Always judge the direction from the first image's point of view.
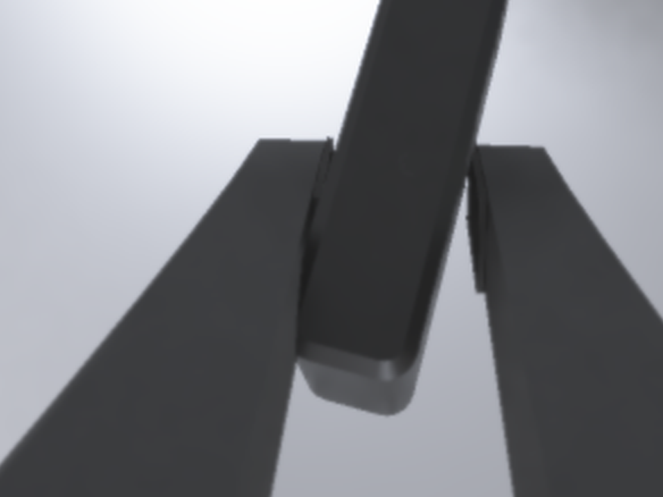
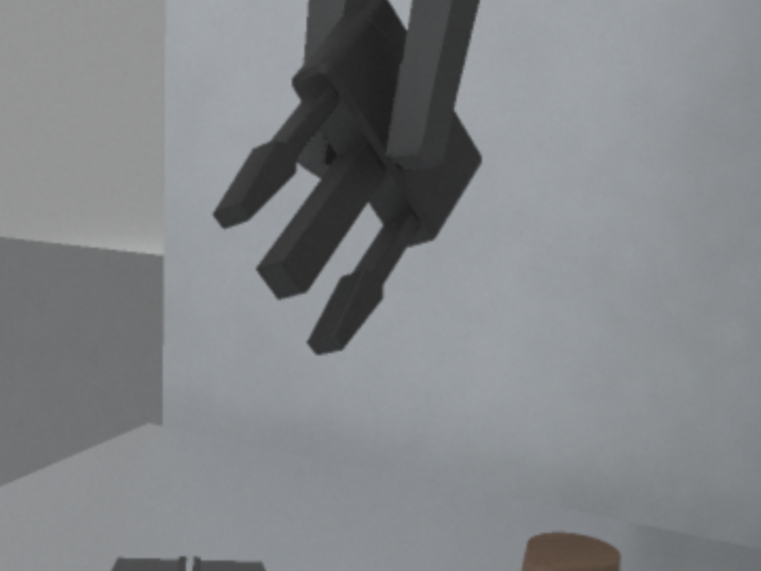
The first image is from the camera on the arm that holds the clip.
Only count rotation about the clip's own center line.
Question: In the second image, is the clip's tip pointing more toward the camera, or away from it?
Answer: toward

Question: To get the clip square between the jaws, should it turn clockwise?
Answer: no

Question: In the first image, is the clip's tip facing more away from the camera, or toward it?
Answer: away
